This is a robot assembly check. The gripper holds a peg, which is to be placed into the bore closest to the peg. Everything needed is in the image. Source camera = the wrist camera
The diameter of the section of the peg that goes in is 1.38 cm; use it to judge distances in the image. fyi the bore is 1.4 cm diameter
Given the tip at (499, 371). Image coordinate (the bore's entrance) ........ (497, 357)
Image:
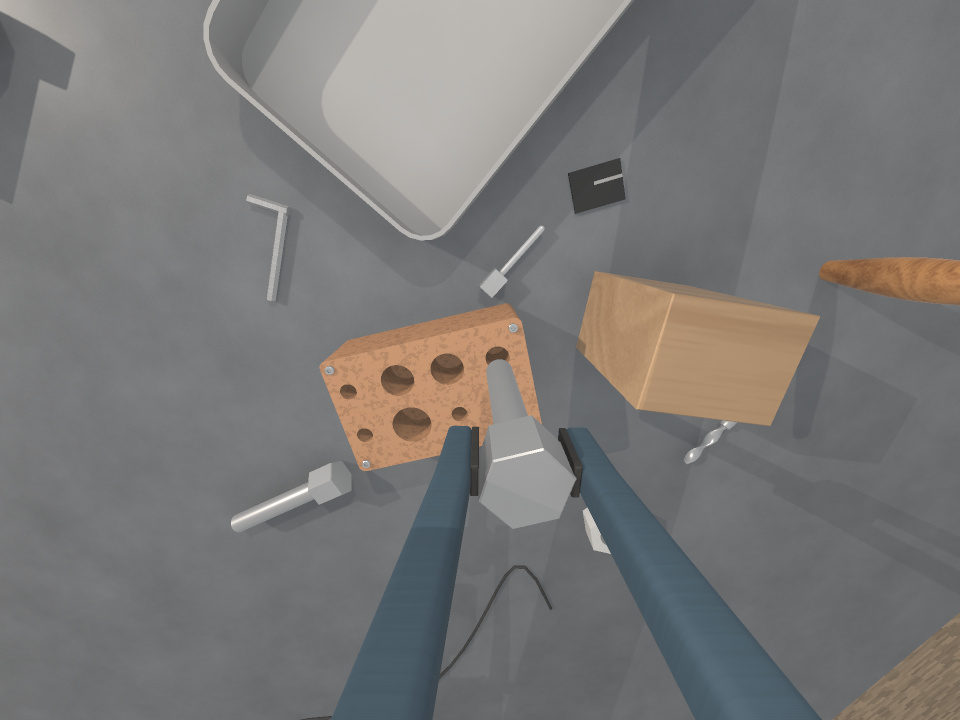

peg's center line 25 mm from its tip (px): (503, 391)
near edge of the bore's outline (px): (494, 346)
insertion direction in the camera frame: [-0.04, -0.32, 0.95]
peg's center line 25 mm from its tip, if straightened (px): (503, 391)
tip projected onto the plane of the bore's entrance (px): (496, 357)
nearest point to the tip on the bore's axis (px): (500, 371)

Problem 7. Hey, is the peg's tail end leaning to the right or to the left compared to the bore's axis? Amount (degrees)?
0°
